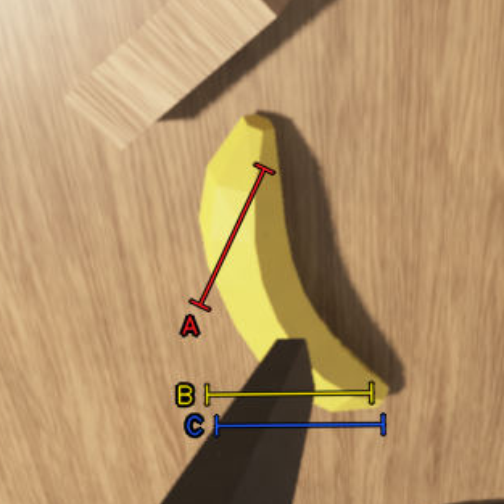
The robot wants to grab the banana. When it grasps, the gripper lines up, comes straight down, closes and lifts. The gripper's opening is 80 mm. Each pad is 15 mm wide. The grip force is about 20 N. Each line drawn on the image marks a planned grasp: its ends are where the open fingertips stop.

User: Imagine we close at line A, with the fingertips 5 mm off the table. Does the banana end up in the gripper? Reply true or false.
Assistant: false
